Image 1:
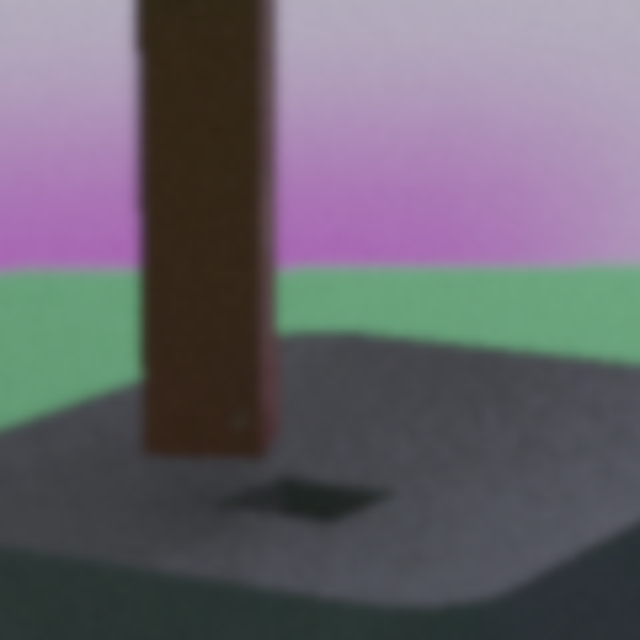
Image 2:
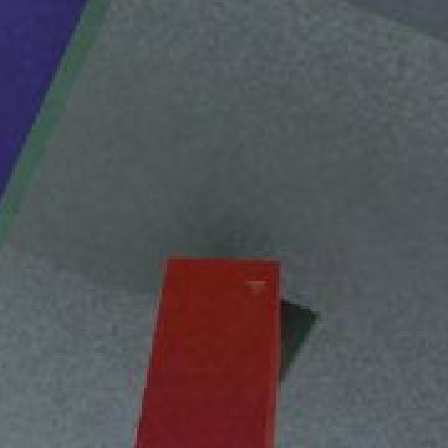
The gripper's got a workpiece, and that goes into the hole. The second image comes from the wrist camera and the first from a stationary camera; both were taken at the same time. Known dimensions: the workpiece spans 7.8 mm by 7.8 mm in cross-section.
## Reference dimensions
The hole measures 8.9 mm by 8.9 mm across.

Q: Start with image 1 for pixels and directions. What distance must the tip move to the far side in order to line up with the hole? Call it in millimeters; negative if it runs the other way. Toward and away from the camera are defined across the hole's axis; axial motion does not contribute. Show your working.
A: Image 1: tip at (211, 443), hole at (306, 498)
Image 2: tip at (224, 303), hole at (239, 336)
Let g be the gap along the axis, d the offset away from image 1's camera, and s the offset to the right in image 1
s ≈ -6.1 mm
In image 1 it looks 3.6 mm out along the axis: 0.97 g + 0.25 d = 3.6
In image 2 it looks -1.3 mm across the axis (right is positive): 0.97 d + 0.24 s = -1.3
Solving: g = 3.7 mm, d = 0.2 mm
Final answer: -0.2
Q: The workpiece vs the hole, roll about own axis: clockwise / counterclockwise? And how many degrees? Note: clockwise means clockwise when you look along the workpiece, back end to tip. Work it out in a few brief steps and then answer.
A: Across its tip, its midline runs from (151, 442) to (271, 445)
Matched to the hole, that would run from (160, 436) to (262, 451)
So it's rolled about 24° counterclockwise
Final answer: Counterclockwise, 24 degrees
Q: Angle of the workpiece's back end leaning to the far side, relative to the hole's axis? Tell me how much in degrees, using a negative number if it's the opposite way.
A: 0
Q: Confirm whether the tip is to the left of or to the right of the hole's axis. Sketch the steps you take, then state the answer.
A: Tip at (211, 443), hole at (306, 498)
Gap along the axis ≈ 3.7 mm
Pushed straight in, it lands at (212, 499)
Its miss has a component of 94.5 px left
Scale that way ≈ 15.36 px/mm
Offset = 94.5 / 15.36 = 6.2 mm
Final answer: Left
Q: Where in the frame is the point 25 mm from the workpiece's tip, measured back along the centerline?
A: (207, 55)
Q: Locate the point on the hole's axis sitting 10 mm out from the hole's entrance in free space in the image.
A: (305, 347)
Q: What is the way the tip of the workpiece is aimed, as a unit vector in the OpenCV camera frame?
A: [0.00, 0.96, 0.29]
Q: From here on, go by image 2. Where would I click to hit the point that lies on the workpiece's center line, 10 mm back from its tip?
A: (212, 405)
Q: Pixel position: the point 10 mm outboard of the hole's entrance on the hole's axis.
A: (229, 435)
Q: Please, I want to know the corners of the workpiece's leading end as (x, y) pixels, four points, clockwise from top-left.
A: (167, 257), (279, 261), (280, 349), (171, 344)
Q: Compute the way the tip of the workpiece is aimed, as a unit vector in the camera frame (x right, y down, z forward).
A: [0.09, -0.43, 0.90]
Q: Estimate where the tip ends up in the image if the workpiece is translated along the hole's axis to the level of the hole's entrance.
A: (228, 269)
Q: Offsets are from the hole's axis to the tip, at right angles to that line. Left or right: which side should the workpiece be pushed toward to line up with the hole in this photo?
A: right
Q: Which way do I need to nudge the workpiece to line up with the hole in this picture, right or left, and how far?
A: Right, 1.3 mm
